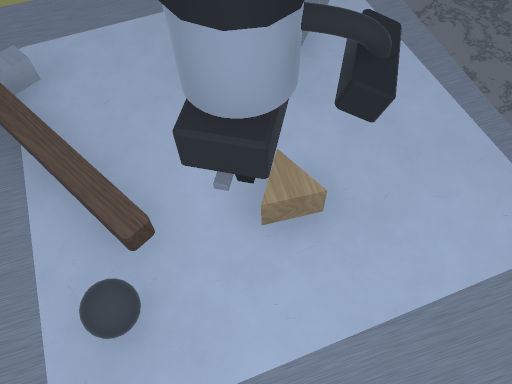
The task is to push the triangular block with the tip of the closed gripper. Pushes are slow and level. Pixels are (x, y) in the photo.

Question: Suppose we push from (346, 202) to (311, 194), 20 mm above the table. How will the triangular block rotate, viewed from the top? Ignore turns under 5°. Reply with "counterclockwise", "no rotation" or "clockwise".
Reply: no rotation
